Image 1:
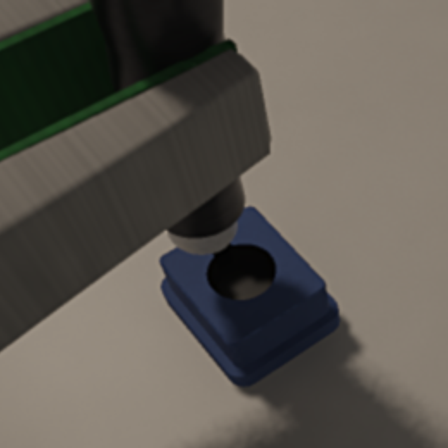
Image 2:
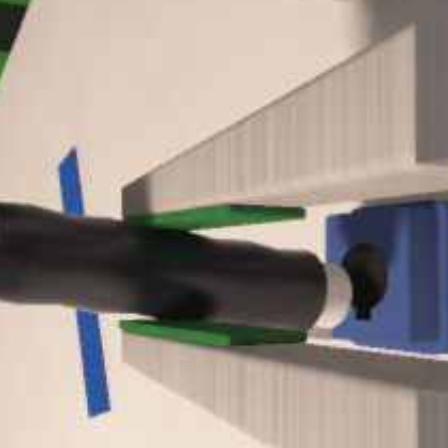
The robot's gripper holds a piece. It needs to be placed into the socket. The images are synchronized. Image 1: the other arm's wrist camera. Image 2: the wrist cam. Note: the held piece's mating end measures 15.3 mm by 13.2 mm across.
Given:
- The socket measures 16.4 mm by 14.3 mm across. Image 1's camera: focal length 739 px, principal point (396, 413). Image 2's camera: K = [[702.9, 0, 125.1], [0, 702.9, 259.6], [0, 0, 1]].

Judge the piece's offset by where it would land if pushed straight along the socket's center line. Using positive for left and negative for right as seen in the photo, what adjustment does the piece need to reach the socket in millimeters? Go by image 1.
-4.7 mm
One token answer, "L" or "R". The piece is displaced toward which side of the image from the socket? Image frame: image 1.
L
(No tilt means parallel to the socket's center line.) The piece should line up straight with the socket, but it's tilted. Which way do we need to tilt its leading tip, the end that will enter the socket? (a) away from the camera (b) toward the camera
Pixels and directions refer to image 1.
b
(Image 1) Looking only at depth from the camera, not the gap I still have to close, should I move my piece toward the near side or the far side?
Toward the near side.
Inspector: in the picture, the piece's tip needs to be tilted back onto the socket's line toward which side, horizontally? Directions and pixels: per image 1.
Right
